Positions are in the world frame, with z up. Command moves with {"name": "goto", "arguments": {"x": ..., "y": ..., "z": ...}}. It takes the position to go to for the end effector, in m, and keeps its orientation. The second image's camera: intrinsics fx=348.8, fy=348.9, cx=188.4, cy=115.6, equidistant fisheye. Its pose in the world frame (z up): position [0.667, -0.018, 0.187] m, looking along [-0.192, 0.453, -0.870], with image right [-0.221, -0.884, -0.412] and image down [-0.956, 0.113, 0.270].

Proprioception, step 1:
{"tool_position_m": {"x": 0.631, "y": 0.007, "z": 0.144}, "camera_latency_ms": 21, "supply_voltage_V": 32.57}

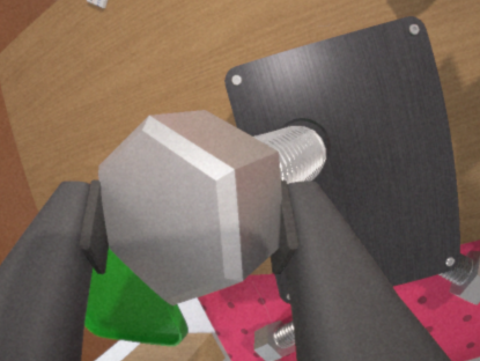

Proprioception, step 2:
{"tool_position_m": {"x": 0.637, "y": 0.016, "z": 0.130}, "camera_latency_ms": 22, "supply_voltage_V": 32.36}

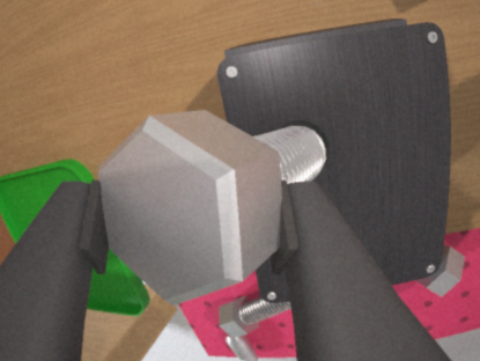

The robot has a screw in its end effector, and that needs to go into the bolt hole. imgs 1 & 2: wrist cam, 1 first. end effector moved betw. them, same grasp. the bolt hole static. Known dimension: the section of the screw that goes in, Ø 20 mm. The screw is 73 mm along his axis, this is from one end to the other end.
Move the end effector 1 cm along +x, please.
{"name": "goto", "arguments": {"x": 0.647, "y": 0.016, "z": 0.130}}
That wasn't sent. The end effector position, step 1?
{"x": 0.631, "y": 0.007, "z": 0.144}
